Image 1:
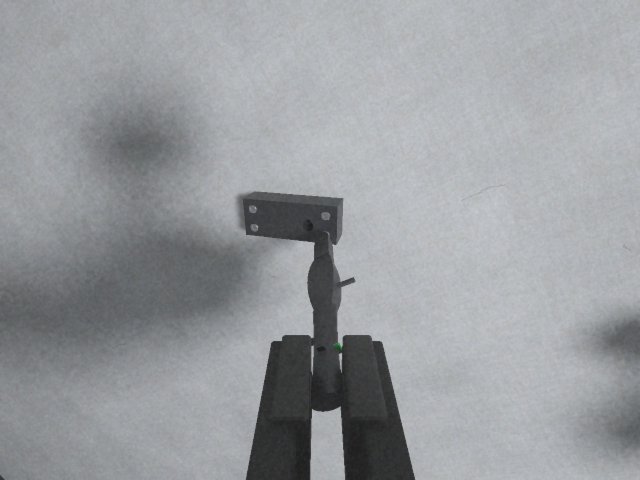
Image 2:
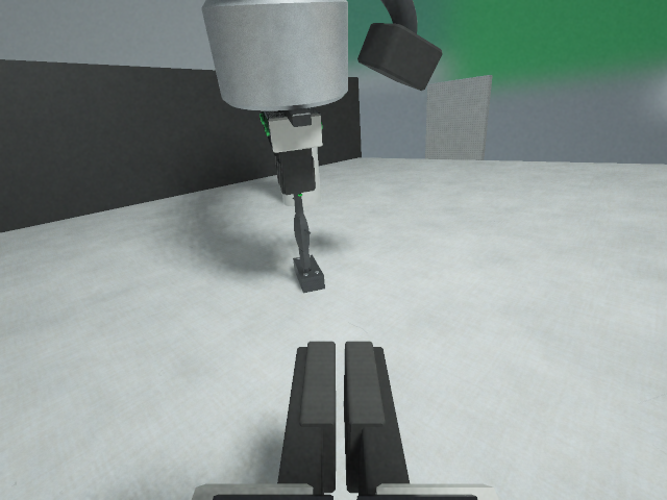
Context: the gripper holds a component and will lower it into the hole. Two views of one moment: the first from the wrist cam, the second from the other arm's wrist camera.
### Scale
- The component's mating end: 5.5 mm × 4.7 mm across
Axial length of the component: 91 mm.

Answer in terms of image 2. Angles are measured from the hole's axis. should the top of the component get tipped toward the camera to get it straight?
no
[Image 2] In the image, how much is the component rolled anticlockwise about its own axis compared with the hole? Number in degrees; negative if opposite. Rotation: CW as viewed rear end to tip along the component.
24
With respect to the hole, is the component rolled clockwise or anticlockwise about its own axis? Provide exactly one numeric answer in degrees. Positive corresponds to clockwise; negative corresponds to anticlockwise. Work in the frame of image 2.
-24
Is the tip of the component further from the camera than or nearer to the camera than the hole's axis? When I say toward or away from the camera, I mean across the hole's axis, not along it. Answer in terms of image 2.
nearer
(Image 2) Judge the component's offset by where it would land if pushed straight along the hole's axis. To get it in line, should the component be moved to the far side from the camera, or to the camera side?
To the far side from the camera, 9.1 mm.
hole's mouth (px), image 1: [308, 226]
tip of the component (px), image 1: [323, 236]
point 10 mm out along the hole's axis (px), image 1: [301, 233]
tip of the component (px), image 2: [306, 271]
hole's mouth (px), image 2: [307, 270]
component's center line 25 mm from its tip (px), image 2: [303, 248]
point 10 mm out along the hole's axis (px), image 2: [306, 260]
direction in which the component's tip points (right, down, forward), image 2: [0.03, 0.80, 0.60]
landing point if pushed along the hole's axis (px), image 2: [306, 275]
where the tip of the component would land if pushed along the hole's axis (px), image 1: [325, 233]
